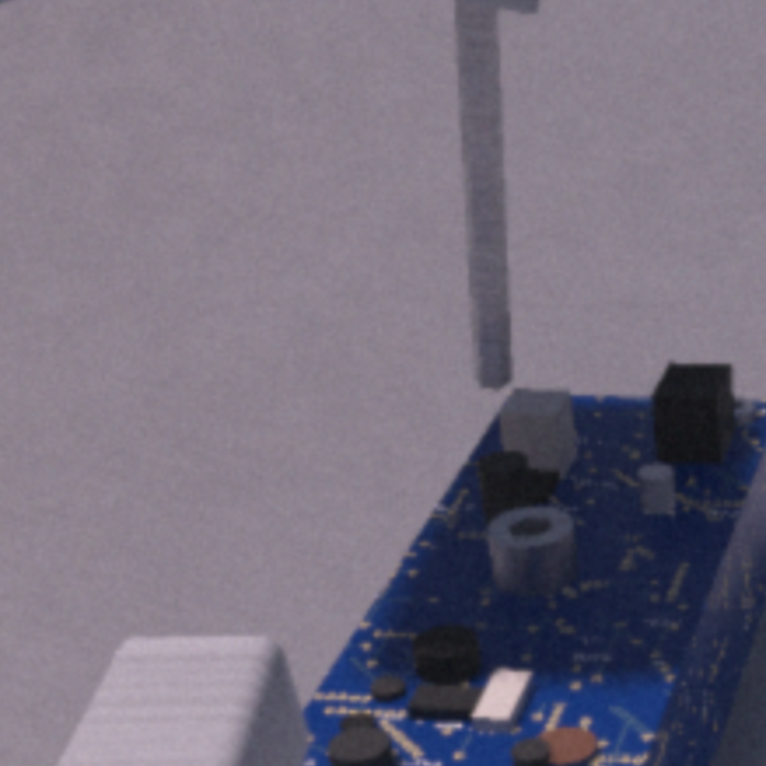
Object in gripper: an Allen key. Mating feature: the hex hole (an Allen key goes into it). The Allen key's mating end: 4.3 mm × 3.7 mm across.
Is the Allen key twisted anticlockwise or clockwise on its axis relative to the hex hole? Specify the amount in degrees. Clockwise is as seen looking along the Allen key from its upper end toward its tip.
Unclear from this view: somewhere between 23° clockwise and 19° anticlockwise. A closer look or another angle would help.

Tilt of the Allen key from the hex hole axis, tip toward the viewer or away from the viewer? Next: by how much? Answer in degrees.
6° away

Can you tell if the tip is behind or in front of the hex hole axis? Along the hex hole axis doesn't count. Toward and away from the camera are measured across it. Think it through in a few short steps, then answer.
Tip at [493, 381], hex hole at [530, 526]
Gap along the axis ≈ 11.6 mm
Pushed straight in, it lands at [506, 474]
Its miss has a component of 54.0 px away from the viewer
Scale that way ≈ 3.96 px/mm
Offset = 54.0 / 3.96 = 13.6 mm
=> Behind

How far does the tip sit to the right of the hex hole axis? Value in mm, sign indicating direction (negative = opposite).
-1.9

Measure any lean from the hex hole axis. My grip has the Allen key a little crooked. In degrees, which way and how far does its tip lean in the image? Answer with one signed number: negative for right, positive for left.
5°

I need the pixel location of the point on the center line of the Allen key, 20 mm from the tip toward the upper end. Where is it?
[485, 215]

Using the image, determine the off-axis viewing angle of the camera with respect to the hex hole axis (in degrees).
63

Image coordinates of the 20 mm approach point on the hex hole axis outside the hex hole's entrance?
[508, 357]

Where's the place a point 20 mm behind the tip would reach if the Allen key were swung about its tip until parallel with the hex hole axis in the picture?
[469, 208]

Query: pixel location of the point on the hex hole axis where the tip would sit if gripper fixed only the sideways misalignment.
[517, 430]
